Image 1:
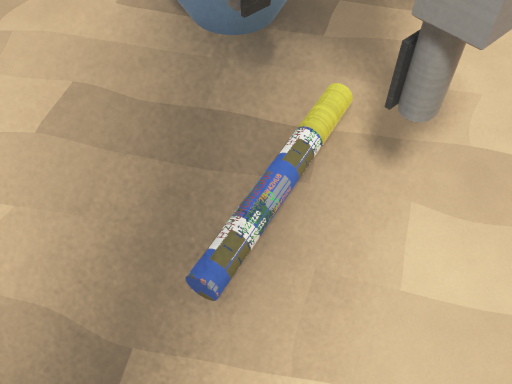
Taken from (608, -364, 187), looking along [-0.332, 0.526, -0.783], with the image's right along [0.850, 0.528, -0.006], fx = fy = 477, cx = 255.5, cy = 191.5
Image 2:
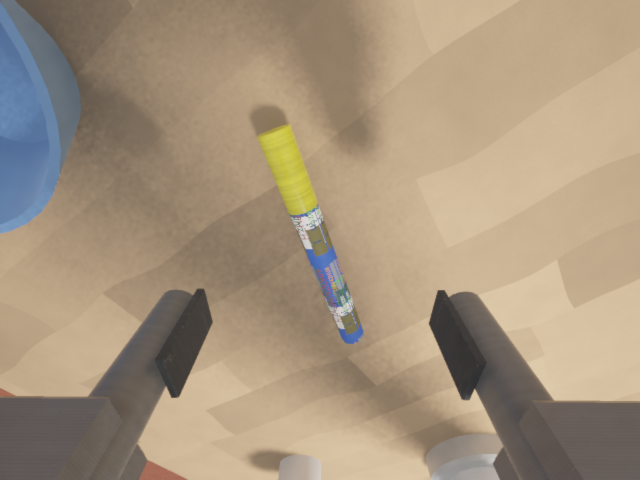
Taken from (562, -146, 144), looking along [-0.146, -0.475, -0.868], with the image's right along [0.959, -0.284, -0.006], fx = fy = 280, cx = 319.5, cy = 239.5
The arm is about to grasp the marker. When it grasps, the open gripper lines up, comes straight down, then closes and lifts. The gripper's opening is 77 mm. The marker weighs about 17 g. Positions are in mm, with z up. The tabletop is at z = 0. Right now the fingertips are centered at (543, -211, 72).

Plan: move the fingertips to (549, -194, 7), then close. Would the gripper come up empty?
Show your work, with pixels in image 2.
Open fingertips: (248, 191) and (398, 192)
Their height above the table: 7 mm
Way in: clear.
The fingers overlap it by 9 mm from their tips.
Width at the pads: 19 mm
Once gripped, the pads press on it head-on.
Weight: about 17 g
Center of mass: (320, 252), 36 mm horizontally from the middle of where it's gripped
The pads can hold that.
Answer: No.
